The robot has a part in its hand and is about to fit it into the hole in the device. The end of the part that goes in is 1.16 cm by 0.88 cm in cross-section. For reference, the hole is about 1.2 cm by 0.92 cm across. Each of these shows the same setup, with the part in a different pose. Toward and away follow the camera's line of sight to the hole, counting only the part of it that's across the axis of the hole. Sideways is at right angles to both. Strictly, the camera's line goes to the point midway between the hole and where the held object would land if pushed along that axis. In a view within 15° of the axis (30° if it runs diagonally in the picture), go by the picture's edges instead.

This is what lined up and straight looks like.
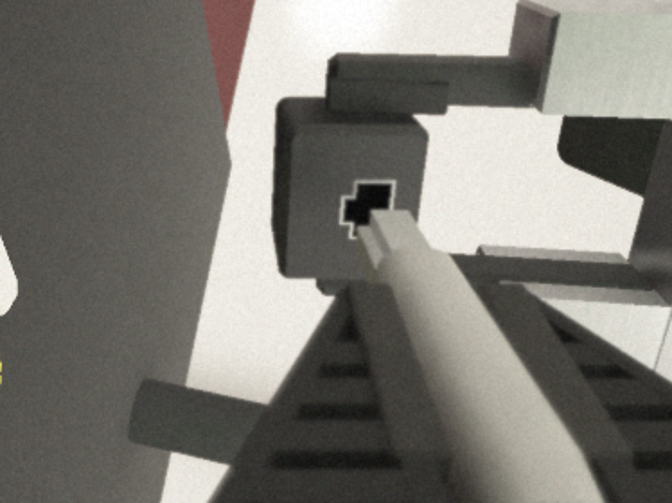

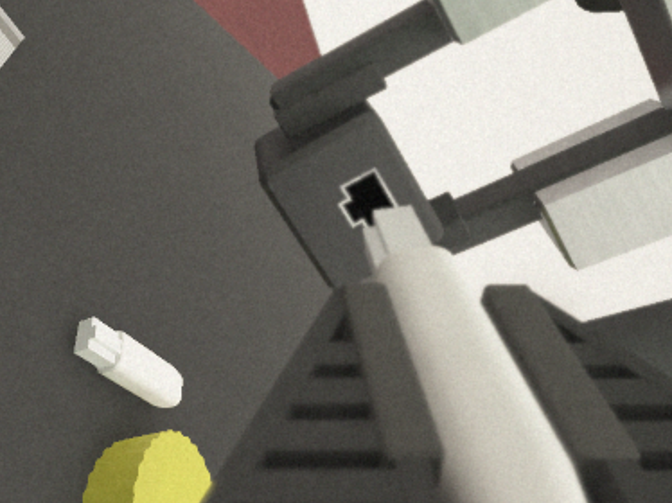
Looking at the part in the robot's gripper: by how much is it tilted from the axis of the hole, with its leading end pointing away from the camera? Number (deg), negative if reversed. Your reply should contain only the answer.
0
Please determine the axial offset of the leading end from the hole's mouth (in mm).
16.4 mm

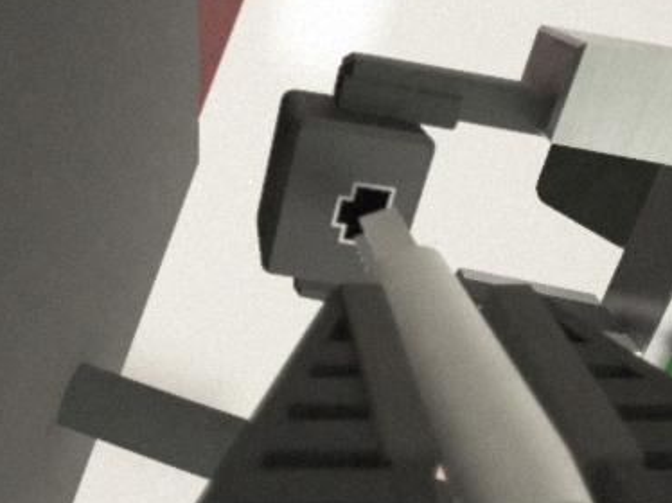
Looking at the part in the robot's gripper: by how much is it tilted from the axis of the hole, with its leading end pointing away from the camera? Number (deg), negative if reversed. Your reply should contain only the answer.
0
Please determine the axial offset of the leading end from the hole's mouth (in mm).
7.8 mm

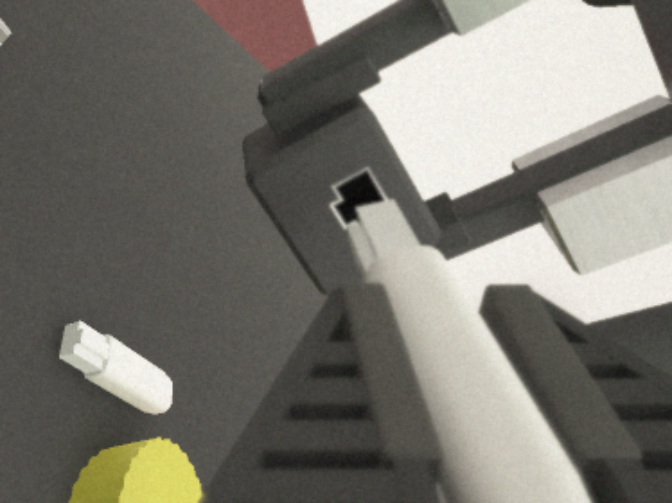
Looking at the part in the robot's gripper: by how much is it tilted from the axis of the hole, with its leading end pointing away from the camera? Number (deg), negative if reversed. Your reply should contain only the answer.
-6
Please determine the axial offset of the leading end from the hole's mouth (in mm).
10.7 mm

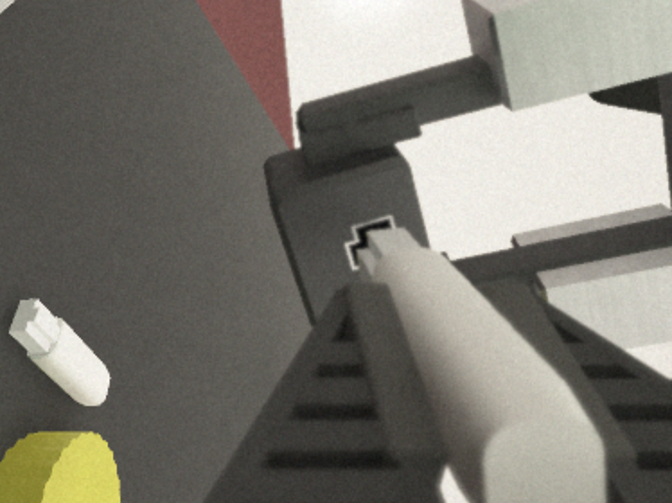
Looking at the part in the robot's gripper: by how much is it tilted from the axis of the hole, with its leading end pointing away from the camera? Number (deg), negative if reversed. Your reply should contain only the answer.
11
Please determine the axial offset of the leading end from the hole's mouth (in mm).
8.1 mm

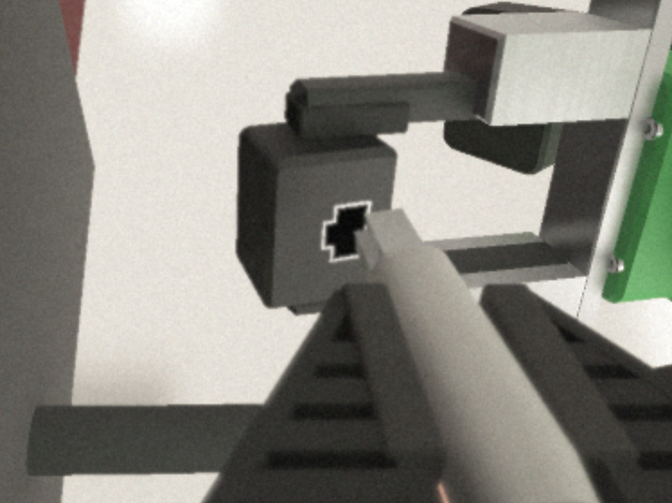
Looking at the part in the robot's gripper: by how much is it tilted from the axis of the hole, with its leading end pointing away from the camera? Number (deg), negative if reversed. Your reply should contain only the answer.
12
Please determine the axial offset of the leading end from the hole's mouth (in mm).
12.6 mm
